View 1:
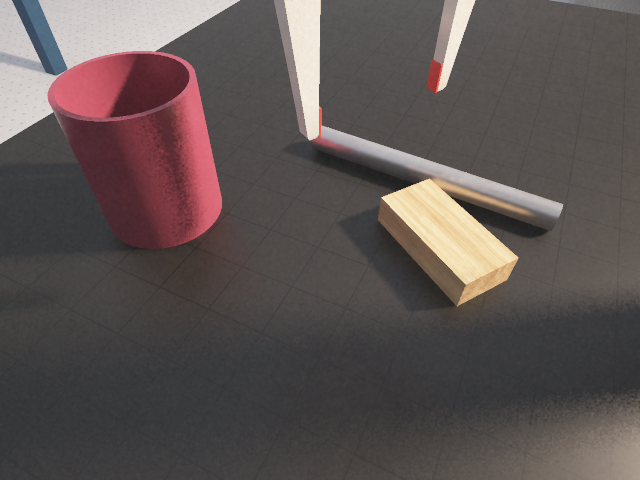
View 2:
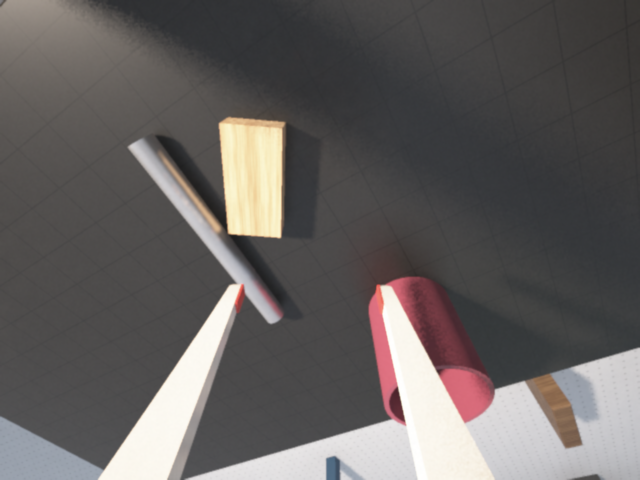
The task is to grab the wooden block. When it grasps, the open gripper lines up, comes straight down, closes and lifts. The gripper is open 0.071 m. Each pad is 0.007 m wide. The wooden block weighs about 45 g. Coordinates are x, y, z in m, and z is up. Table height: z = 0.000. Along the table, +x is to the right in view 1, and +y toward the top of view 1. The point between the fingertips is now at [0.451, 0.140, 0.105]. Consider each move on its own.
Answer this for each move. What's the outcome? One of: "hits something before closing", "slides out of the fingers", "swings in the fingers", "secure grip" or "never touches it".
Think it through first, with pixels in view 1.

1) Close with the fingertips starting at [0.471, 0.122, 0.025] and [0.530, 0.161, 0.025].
Open fingertips: [400, 246] and [482, 201]
Their height above the table: 0.025 m
Way in: clear.
Between the pads: nothing. They close 0.003 m short of it.
Answer: never touches it

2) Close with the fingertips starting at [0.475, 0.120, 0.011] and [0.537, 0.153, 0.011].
Open fingertips: [402, 263] and [490, 225]
Their height above the table: 0.011 m
Way in: clear.
The fingers overlap it by 0.010 m from their tips.
Width at the pads: 0.040 m
Once gripped, the pads press on it head-on.
Weight: about 45 g
Center of mass: [442, 237], 0.007 m horizontally from the middle of where it's gripped
The pads can hold that.
Answer: secure grip
